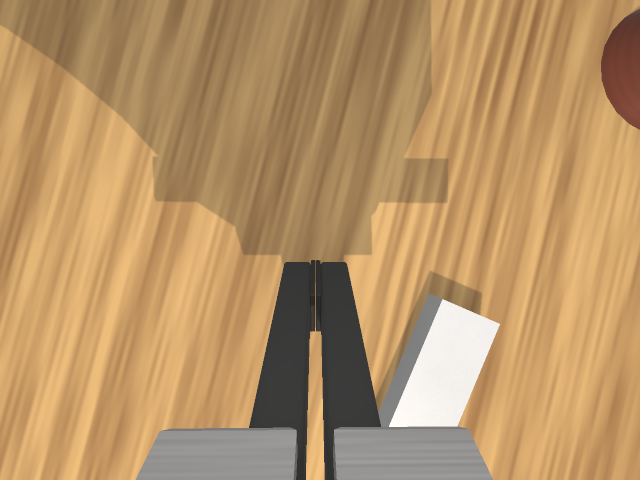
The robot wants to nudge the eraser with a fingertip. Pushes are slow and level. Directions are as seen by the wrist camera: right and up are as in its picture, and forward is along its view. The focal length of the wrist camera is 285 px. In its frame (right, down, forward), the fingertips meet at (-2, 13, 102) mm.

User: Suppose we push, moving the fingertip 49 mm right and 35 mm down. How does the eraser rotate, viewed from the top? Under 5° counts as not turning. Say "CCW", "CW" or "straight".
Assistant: CW

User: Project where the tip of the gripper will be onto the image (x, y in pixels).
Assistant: (451, 374)

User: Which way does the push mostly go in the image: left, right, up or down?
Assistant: right

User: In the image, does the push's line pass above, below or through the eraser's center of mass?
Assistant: Above it

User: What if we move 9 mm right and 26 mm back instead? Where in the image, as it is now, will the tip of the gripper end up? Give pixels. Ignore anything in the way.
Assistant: (349, 288)

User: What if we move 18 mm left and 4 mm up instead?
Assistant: (265, 264)
